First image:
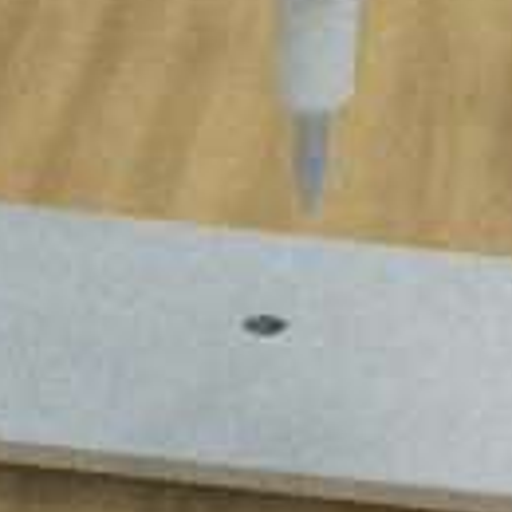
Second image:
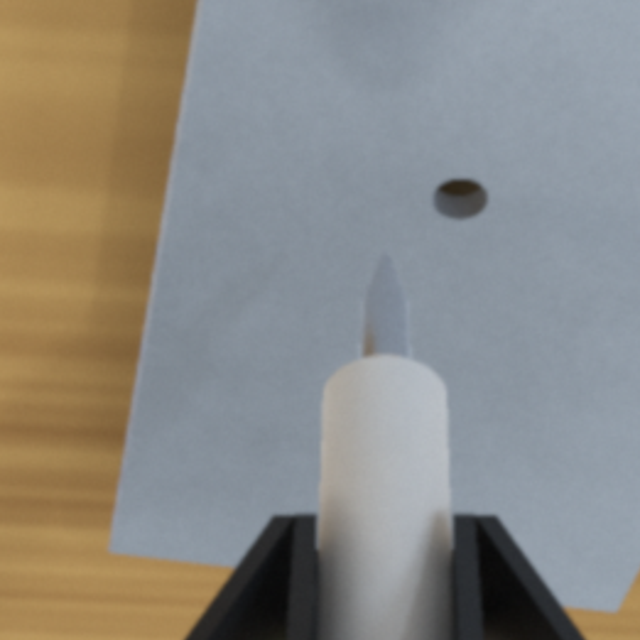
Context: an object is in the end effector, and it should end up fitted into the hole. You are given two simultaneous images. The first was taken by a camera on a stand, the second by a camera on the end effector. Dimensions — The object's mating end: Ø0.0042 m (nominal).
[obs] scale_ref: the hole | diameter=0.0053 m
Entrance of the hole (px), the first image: x=265, y=325
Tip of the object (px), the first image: x=307, y=214
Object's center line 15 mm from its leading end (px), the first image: x=311, y=100
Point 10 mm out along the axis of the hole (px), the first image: x=267, y=250
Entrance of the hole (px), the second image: x=460, y=199
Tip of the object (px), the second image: x=384, y=253
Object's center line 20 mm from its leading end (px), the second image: x=384, y=432
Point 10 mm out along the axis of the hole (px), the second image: x=463, y=276
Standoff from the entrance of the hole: 11.8 mm
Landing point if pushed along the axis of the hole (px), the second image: x=384, y=161
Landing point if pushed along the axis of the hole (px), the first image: x=304, y=300
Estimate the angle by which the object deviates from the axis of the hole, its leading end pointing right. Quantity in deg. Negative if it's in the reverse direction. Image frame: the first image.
0
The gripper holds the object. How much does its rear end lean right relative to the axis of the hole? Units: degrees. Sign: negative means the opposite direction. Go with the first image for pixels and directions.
0
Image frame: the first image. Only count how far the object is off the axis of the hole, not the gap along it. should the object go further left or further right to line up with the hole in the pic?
further left
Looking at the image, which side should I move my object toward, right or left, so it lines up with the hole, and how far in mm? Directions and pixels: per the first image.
Left, 4.7 mm
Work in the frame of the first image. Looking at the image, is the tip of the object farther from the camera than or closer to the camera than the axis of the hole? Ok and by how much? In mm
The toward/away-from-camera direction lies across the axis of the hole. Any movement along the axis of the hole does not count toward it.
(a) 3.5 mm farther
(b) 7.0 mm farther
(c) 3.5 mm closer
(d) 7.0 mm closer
b
